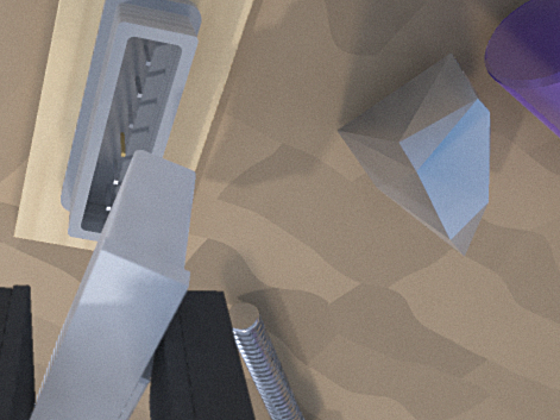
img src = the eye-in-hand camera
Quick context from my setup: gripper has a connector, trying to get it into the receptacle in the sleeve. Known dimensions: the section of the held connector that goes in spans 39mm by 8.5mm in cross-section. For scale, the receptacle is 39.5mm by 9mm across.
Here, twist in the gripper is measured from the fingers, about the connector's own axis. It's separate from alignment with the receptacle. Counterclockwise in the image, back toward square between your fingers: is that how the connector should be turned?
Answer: Yes
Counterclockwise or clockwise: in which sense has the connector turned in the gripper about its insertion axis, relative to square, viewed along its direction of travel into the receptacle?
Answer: Clockwise
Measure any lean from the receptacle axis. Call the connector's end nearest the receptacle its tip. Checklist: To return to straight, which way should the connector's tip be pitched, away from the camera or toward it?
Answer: The tip should be pitched 2.9° toward the camera.
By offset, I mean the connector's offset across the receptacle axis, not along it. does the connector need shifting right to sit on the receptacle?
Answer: yes
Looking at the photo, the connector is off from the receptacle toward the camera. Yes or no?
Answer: No
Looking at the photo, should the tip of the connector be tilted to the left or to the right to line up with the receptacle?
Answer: To the left.
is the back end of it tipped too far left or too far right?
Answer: left
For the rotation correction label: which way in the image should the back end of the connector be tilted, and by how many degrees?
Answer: Right, 12.1°
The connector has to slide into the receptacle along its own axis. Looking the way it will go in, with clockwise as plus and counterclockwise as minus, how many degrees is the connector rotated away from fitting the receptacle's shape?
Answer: +5.6°
